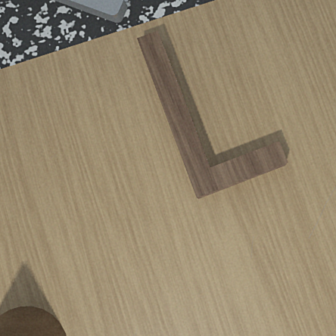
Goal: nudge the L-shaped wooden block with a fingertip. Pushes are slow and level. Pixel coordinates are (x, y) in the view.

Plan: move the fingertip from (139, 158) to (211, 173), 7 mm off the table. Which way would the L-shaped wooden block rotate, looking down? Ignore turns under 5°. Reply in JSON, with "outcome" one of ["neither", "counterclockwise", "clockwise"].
{"outcome": "counterclockwise"}
